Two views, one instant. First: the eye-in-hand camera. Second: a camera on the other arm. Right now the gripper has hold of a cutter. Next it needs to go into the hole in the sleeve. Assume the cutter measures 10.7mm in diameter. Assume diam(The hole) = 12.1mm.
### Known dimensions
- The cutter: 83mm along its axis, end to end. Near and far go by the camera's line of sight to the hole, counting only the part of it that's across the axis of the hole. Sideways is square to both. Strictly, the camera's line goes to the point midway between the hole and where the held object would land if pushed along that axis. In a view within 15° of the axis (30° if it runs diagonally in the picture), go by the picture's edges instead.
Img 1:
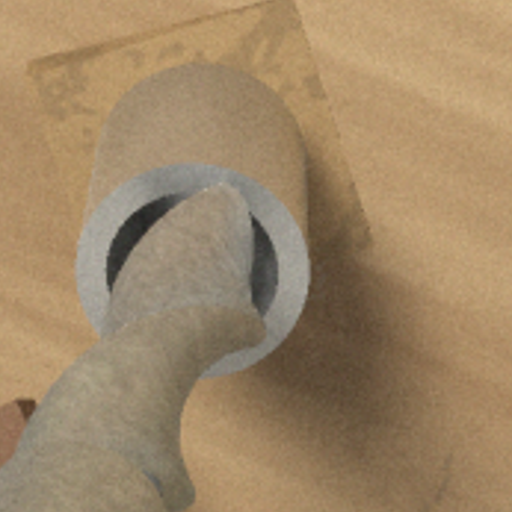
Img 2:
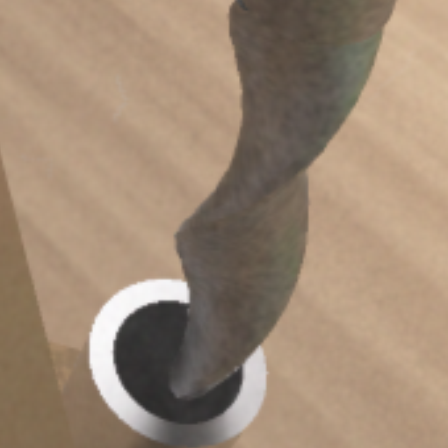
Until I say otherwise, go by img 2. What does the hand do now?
Swing the cutter's tail end 8.5 degrees right, pivoting on its leading end. Move the cutter 1.9 mm left and 1.7 mm towards the camera. Then guide it straight in.
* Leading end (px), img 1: (219, 253)
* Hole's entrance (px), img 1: (191, 272)
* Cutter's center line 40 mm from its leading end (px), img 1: (100, 482)
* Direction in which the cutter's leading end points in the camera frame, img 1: [0.22, -0.35, 0.91]
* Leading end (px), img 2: (206, 355)
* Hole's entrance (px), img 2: (178, 360)
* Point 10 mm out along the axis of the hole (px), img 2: (209, 309)
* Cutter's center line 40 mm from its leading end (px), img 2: (295, 54)
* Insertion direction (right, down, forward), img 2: [-0.15, 0.59, 0.79]
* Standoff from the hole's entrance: 0.5 mm
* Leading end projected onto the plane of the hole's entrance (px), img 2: (204, 358)
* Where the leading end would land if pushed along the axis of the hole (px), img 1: (219, 251)

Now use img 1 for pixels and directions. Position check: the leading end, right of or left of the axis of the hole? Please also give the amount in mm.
Right, 1.8 mm

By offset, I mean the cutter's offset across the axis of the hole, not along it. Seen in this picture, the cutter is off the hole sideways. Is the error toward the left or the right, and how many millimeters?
Toward the right, 1.8 mm
